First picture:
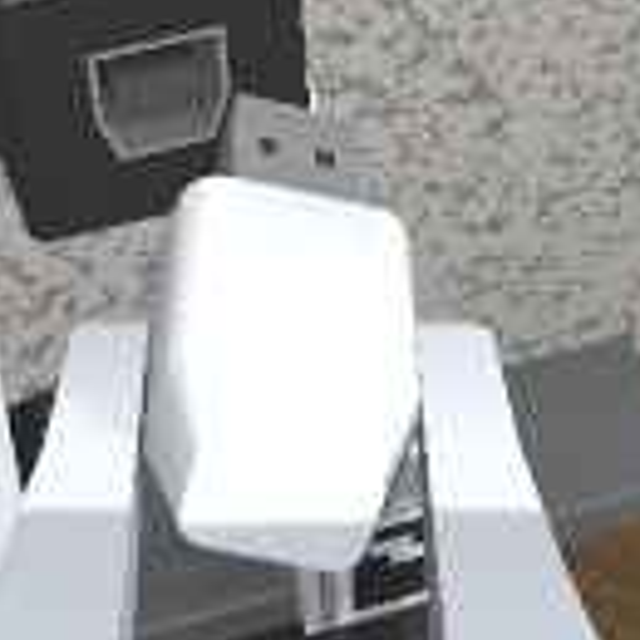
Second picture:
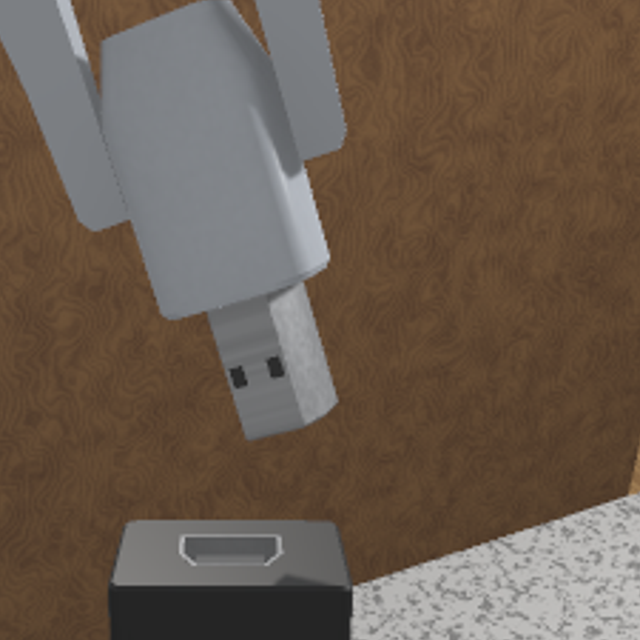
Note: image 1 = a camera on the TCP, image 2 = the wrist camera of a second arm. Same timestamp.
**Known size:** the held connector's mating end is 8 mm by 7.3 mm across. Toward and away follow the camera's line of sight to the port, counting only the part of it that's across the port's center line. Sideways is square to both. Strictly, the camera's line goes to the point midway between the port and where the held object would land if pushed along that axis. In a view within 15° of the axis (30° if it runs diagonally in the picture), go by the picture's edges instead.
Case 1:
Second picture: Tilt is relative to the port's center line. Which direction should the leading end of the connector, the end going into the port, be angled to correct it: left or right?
left

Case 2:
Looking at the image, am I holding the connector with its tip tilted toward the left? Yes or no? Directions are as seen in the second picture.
No

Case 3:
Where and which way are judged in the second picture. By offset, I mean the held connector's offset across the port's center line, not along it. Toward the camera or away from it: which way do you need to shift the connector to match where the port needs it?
Toward

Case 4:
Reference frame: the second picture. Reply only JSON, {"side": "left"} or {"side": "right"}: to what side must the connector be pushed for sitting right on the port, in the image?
{"side": "left"}

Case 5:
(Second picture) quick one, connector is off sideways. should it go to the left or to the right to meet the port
to the left

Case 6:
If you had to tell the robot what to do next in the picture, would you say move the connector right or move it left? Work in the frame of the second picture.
I'd say move it left.

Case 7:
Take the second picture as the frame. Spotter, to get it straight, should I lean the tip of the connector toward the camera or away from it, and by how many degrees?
Away from the camera, 2°

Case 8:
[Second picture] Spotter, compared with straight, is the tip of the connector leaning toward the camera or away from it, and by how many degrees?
Toward the camera, 2°
